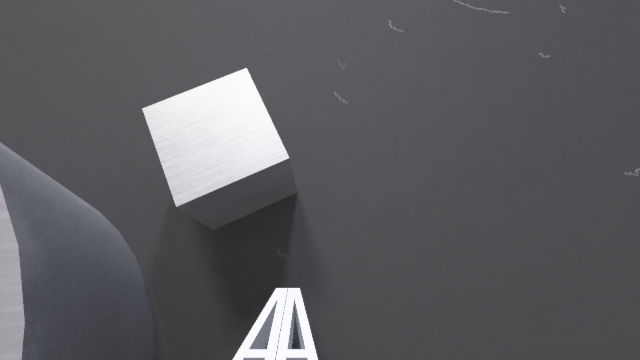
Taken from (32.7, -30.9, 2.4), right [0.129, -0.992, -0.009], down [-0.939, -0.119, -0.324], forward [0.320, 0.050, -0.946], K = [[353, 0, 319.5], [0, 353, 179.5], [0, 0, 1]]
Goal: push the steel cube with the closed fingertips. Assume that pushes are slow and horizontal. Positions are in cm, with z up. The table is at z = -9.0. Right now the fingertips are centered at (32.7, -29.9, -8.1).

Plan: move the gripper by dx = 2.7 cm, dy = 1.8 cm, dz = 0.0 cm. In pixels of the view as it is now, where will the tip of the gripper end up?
(246, 195)

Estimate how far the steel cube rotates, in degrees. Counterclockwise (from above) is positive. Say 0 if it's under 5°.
0
